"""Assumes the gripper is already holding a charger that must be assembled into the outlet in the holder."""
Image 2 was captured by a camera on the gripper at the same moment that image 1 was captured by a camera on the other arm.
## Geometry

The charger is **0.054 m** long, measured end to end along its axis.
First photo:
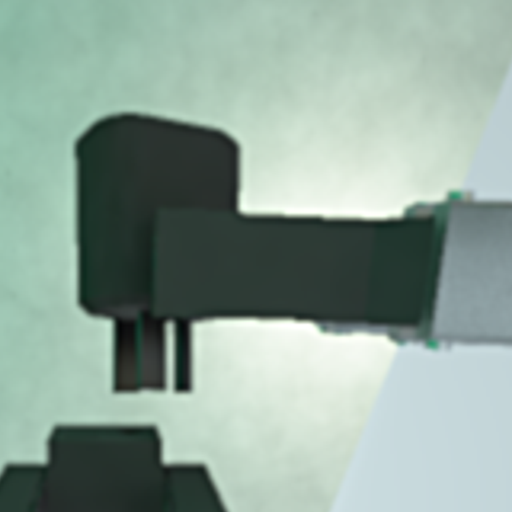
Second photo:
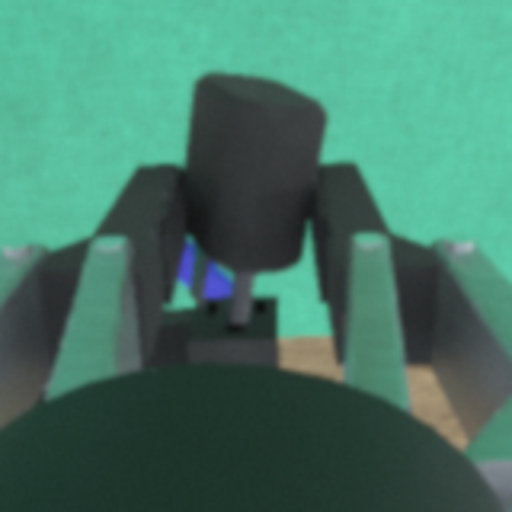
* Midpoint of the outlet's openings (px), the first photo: (104, 431)
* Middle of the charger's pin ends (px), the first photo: (159, 393)
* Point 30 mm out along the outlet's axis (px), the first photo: (103, 292)
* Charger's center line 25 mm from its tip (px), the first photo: (159, 276)
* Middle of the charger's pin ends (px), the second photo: (227, 308)
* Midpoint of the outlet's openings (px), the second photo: (235, 316)
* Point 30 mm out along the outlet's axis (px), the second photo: (232, 208)
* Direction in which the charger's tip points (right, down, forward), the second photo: [-0.16, 0.93, 0.34]
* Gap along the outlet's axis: 0.86 cm
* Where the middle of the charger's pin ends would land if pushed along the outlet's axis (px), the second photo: (228, 340)
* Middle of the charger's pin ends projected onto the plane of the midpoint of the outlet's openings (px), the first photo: (159, 431)
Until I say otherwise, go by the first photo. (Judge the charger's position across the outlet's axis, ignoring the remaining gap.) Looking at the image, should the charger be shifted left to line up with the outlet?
Yes
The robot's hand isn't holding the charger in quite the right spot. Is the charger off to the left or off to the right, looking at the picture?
It's off to the right.
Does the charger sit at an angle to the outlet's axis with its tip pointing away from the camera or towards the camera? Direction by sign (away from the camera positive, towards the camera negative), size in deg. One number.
-9
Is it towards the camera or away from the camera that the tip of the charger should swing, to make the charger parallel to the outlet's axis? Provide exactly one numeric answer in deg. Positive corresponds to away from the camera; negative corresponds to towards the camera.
9
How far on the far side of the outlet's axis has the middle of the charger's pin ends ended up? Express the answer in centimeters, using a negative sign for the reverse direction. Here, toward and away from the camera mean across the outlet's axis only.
-0.07
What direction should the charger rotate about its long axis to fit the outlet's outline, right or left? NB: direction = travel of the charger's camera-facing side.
Left
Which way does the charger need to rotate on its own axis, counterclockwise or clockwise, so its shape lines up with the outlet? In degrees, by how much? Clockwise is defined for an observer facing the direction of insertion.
25° clockwise
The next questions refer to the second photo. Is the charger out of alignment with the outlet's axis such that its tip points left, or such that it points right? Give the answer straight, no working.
Left
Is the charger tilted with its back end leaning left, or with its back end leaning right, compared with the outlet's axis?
Right
